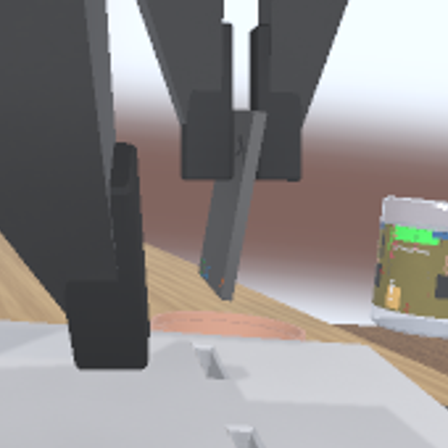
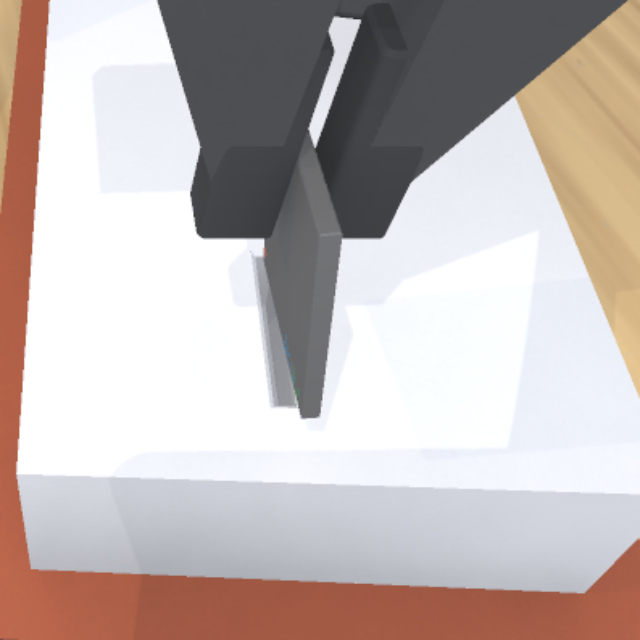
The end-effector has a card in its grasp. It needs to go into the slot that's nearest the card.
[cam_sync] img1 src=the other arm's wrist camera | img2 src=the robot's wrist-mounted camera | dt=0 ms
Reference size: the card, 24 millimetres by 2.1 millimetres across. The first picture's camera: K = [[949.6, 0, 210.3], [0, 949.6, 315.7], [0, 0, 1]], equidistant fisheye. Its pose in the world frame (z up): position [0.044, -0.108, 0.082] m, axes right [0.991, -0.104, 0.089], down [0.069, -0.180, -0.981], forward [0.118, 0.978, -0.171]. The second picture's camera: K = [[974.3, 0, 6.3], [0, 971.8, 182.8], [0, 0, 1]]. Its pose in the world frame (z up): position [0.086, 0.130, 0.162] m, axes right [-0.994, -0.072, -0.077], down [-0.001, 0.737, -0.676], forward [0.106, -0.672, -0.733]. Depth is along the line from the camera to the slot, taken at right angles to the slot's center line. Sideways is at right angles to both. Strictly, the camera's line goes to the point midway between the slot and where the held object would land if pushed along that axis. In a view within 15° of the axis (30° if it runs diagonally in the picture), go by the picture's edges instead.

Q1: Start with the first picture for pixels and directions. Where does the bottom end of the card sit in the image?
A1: (213,286)

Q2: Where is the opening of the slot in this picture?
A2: (209,360)

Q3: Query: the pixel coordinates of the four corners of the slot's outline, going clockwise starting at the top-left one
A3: (195,344), (210,345), (226,378), (208,377)

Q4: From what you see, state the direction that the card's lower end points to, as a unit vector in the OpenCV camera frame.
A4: [-0.18, 0.96, 0.20]

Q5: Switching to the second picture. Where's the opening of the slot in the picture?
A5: (275,324)

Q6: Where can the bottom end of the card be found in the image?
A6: (289,334)

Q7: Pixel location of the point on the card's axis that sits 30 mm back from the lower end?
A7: (302,160)

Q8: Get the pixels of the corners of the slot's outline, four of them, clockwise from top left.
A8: (255,254), (275,254), (297,404), (274,403)

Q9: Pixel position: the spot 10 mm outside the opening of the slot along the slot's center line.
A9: (284,281)

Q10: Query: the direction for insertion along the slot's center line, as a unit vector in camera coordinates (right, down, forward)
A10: [0.08, 0.68, 0.73]

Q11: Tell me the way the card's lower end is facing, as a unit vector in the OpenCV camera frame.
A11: [0.16, 0.70, 0.70]

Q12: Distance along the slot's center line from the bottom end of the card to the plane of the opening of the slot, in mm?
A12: 12 mm

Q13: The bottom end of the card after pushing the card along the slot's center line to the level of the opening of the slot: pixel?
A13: (277,382)

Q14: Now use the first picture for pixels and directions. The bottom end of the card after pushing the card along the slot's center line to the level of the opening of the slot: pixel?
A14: (208,349)

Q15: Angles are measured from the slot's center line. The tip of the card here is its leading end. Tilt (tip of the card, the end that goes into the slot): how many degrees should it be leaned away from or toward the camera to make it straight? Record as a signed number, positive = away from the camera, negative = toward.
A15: -2°

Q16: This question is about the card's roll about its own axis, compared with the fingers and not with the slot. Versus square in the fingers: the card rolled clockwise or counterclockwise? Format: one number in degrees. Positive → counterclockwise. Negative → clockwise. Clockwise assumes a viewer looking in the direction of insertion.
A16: 0

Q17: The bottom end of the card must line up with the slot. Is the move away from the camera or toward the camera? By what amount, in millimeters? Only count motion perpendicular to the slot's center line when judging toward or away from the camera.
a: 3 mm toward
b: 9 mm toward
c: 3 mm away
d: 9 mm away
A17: b

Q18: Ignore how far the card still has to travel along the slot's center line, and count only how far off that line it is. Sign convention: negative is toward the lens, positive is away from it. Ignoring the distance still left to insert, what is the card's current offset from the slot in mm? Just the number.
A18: 9

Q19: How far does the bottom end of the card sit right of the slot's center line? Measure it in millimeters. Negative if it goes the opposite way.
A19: 0

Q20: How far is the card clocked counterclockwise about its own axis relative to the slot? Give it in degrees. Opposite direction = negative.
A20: 4

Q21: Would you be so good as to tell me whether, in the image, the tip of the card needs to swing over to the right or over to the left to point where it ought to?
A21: It needs to swing 5° over to the right.
